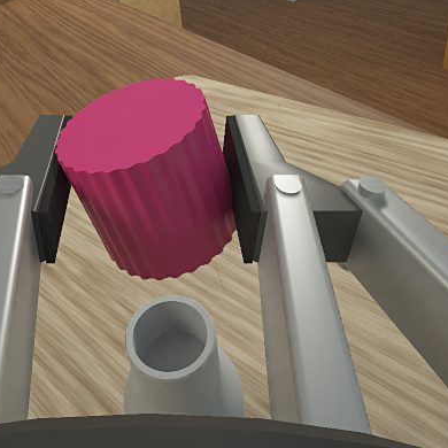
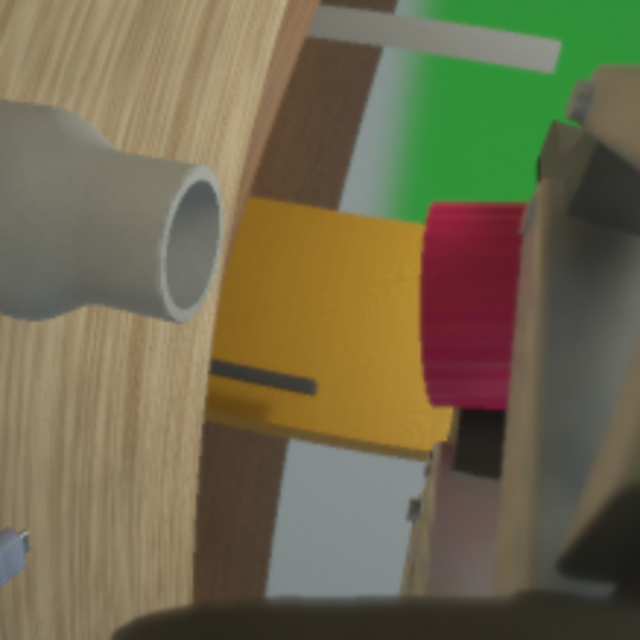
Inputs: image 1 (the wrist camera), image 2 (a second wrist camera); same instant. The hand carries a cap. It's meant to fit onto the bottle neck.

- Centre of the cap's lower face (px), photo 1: (171, 221)
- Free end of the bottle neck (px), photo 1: (169, 334)
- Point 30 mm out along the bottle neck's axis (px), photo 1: (153, 259)
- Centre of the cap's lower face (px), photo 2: (434, 304)
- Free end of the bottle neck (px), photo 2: (194, 245)
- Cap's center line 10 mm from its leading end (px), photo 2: (497, 305)
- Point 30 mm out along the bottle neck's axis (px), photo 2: (376, 277)
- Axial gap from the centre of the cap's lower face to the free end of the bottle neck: 39.1 mm
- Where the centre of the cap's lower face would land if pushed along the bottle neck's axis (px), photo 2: (204, 264)
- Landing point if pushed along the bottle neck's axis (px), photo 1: (189, 323)
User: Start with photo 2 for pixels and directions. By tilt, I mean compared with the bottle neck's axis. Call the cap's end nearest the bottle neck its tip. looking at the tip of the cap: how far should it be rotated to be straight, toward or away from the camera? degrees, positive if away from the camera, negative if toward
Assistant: -6°
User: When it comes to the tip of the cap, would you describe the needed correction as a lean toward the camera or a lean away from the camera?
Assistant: Toward
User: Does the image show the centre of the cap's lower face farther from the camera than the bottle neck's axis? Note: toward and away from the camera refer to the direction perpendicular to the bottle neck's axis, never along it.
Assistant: Yes
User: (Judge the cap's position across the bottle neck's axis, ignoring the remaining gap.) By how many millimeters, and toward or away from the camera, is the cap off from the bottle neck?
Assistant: 5.5 mm away from the camera.
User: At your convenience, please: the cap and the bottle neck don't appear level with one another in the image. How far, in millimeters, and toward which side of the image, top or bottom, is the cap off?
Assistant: Toward the bottom, 2.7 mm
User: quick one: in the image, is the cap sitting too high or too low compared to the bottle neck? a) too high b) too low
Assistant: b
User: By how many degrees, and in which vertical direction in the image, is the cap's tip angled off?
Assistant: 8° down
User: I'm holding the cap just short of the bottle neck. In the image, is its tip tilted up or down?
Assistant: Down
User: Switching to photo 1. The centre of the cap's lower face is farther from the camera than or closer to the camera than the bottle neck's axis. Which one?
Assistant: Farther
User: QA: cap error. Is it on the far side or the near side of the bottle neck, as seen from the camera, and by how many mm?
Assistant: Far side, 1.9 mm
